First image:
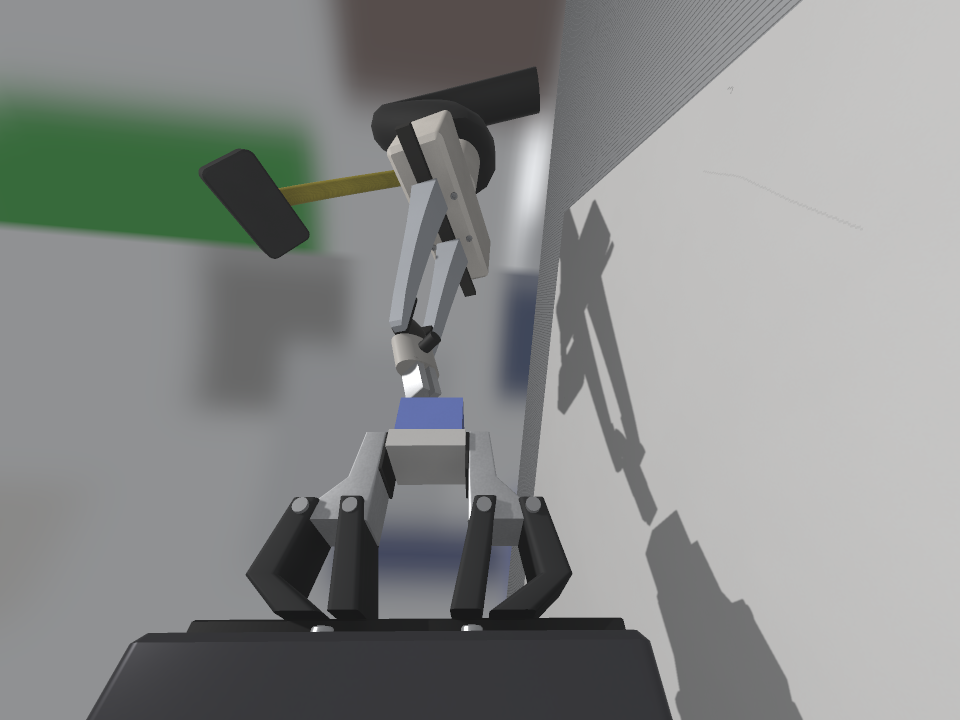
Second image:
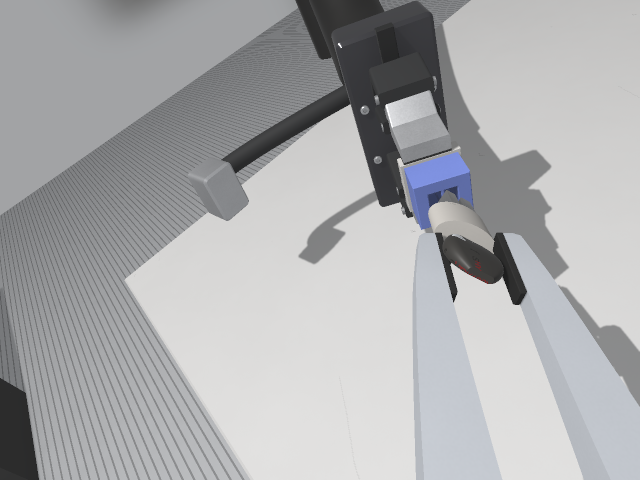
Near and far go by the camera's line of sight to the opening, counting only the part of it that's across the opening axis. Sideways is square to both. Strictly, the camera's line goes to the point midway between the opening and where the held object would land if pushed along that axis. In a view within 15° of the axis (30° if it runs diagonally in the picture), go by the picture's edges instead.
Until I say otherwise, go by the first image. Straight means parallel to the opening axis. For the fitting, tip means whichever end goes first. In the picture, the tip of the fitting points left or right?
right
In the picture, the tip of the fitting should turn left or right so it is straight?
left
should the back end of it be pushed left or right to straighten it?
right
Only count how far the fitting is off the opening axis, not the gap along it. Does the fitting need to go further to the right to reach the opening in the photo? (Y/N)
Y
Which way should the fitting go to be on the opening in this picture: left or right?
right
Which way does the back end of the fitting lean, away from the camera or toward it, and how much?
Toward the camera, 3 degrees.
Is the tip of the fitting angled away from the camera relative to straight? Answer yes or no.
yes
